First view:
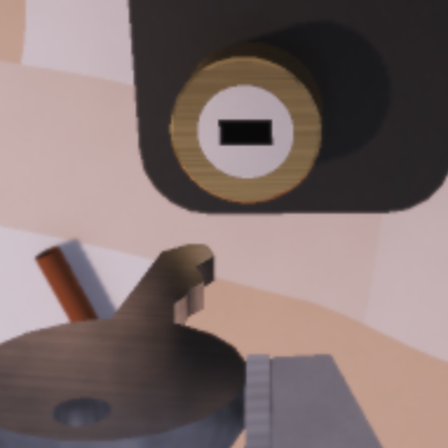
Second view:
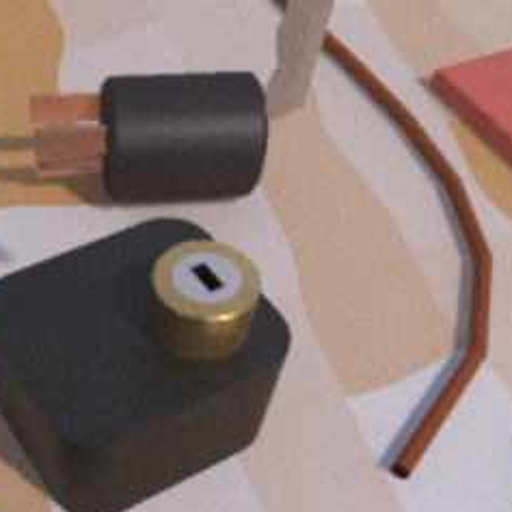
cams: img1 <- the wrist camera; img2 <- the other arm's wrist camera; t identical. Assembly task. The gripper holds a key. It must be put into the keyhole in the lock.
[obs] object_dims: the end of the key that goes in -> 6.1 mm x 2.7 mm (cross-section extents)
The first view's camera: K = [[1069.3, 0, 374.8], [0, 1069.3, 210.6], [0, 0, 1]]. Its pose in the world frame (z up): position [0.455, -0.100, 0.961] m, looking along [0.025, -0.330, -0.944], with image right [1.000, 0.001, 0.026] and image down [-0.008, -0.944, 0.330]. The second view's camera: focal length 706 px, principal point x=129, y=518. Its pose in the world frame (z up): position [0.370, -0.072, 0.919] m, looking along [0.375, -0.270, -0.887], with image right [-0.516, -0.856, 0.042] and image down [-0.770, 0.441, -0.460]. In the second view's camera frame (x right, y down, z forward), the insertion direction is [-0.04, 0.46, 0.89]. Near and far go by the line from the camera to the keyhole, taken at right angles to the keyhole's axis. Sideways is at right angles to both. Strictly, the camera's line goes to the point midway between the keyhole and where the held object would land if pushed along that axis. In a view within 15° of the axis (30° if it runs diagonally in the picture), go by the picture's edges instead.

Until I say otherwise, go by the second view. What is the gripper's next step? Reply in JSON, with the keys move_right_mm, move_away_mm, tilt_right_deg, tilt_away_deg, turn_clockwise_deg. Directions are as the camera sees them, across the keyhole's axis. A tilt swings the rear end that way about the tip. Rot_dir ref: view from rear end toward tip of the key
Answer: {"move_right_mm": -5.5, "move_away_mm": -1.8, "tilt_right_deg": -1, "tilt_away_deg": 5, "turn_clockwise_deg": -3}
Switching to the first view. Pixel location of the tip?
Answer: x=198, y=256
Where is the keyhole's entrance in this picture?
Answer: x=245, y=132
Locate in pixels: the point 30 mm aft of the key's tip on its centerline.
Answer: x=114, y=385
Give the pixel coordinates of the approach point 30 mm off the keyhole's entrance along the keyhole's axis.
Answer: x=219, y=210
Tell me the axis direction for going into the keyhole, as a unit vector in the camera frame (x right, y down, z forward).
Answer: [-0.03, -0.33, 0.94]
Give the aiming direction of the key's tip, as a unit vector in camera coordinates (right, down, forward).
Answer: [0.05, -0.29, 0.96]
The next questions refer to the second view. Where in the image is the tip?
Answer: x=277, y=114
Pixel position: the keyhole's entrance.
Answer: x=206, y=277
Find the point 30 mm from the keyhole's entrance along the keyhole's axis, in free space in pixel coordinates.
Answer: x=237, y=110
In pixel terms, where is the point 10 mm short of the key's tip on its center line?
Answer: x=296, y=42
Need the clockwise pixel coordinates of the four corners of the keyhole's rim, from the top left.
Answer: x=188, y=268, x=204, y=261, x=225, y=286, x=209, y=293
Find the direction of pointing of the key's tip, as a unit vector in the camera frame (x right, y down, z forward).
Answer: [-0.04, 0.38, 0.93]
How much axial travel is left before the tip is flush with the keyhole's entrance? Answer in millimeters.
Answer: 29.3 mm
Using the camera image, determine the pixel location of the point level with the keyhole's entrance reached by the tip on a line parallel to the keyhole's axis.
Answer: x=239, y=276
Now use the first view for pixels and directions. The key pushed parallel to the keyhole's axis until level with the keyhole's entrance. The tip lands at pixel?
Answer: x=227, y=172
